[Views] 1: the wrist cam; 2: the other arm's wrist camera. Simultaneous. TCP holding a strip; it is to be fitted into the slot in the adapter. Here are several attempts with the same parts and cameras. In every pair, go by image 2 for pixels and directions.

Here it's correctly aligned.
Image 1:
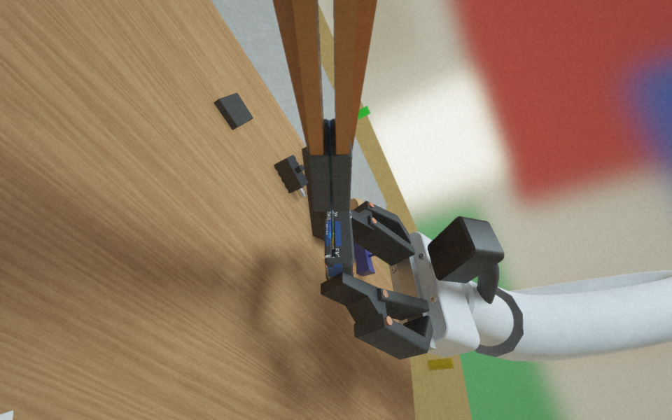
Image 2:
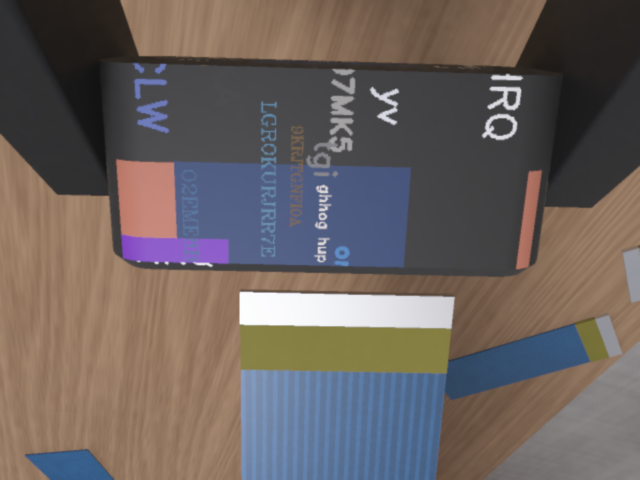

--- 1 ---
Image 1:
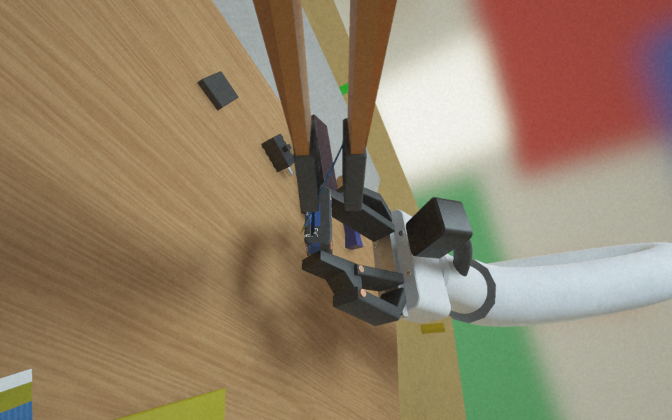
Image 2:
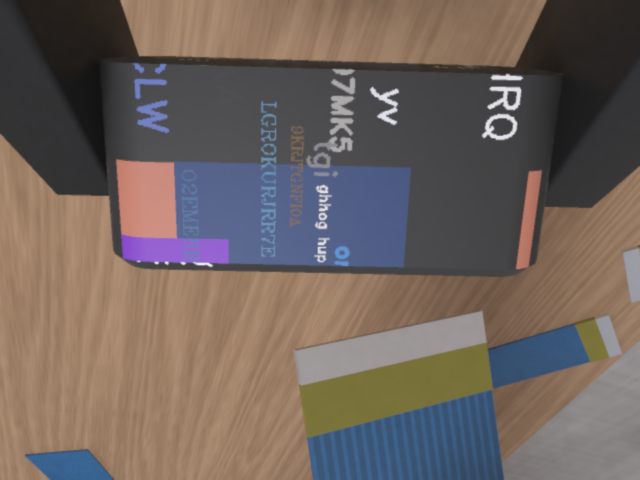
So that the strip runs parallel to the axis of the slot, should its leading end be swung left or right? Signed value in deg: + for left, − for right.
-11
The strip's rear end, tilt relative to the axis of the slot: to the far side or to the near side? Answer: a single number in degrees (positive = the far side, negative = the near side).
-15
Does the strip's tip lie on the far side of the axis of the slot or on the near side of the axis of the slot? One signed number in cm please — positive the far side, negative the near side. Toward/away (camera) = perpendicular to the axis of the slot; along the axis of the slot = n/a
+0.1
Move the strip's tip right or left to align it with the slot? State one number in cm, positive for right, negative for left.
-0.6
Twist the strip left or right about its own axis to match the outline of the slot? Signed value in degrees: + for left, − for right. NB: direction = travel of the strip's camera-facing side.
+20
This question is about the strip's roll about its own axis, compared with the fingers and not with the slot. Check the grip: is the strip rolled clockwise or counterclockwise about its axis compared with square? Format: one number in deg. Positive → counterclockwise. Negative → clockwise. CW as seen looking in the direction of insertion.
-21
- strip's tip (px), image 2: (392, 329)
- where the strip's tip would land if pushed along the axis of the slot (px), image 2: (398, 241)
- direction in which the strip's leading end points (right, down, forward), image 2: [-0.14, -0.99, -0.03]

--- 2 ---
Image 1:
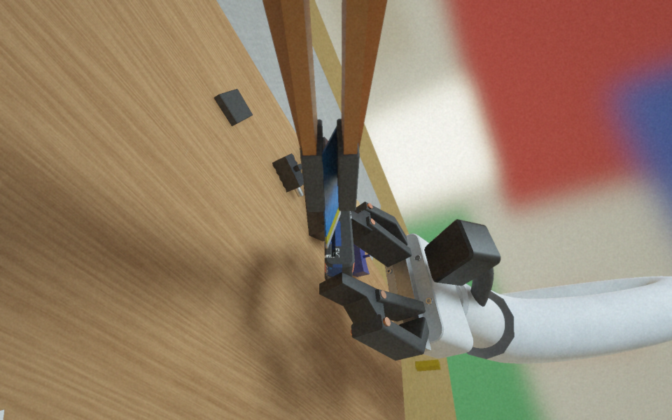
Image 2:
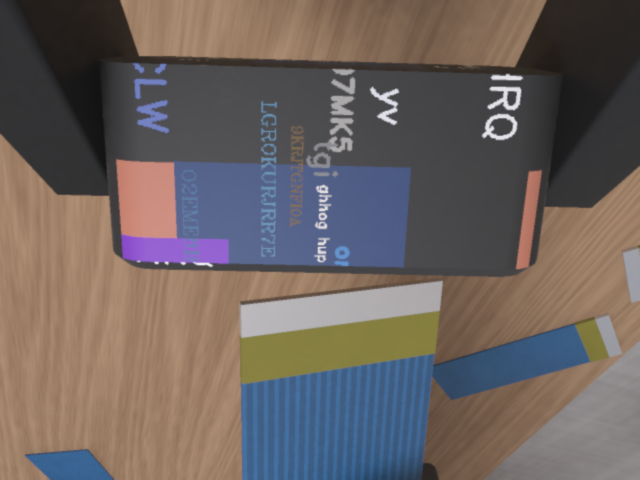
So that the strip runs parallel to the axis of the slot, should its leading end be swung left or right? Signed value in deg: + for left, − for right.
0
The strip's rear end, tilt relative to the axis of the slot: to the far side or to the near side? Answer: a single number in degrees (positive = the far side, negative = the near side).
+2
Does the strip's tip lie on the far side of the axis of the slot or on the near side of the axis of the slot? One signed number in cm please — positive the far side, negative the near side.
0.0
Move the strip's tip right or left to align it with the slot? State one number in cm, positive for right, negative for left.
0.0
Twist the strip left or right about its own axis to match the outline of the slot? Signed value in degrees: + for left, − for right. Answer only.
+18
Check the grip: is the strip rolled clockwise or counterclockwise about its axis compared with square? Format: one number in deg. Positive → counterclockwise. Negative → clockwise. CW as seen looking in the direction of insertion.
-18
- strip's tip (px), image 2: (345, 290)
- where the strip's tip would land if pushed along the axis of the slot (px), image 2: (347, 242)
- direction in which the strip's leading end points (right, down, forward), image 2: [0.03, -0.94, -0.35]

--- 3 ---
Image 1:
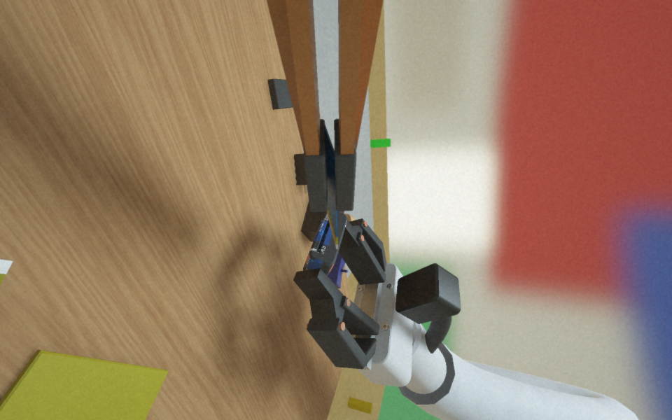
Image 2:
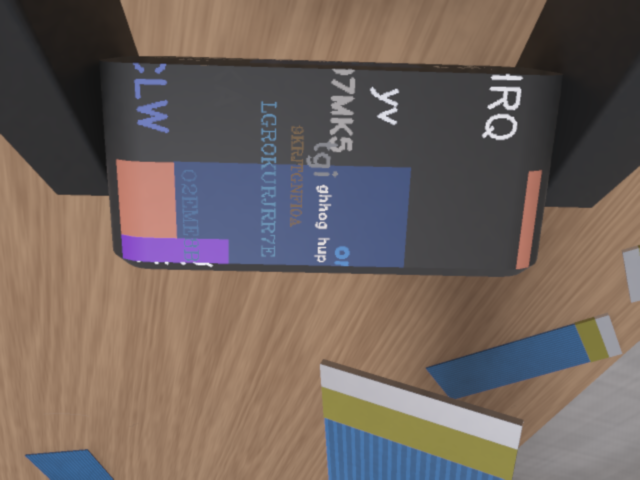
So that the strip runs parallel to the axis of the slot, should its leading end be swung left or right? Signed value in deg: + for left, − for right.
-3
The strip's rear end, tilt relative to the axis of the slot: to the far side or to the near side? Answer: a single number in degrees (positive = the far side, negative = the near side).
+17
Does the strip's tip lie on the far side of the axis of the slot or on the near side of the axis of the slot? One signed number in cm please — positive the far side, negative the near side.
-0.1
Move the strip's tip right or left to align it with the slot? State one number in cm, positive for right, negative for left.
-0.9
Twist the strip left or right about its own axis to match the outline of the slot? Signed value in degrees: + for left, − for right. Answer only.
-27
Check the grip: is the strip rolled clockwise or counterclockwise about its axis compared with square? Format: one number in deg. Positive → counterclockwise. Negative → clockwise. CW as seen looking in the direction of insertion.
+11
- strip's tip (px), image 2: (415, 390)
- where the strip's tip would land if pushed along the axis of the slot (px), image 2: (428, 250)
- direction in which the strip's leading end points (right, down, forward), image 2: [-0.05, -0.82, -0.56]
